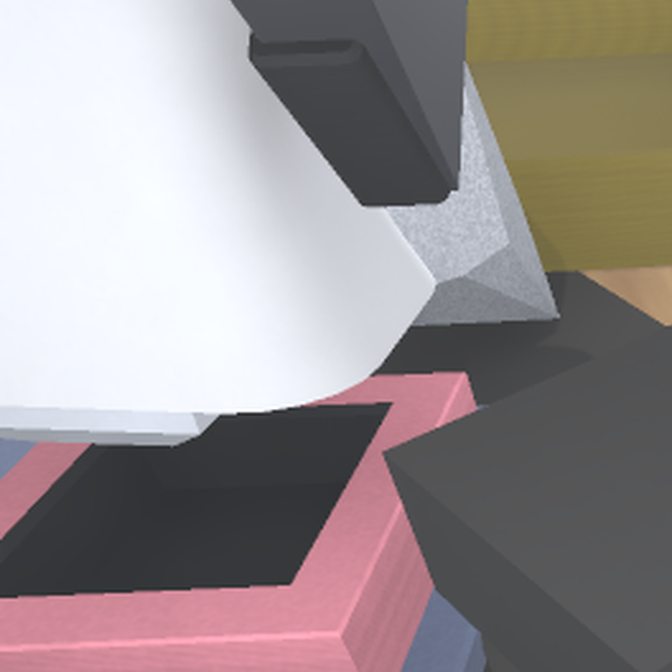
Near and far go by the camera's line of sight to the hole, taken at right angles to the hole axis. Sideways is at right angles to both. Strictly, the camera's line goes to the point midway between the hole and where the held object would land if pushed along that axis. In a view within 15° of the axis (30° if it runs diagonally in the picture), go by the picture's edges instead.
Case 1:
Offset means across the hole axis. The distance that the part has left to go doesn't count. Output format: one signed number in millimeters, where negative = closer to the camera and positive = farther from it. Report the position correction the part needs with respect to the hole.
-4.3
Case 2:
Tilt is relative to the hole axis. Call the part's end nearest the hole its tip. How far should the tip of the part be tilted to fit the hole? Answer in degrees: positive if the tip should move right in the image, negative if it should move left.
+6.4°
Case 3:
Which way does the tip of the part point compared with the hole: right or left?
Left
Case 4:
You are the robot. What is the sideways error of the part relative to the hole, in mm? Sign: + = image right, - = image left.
-1.0 mm
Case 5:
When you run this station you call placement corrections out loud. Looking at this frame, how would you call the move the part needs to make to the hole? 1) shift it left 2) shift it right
2
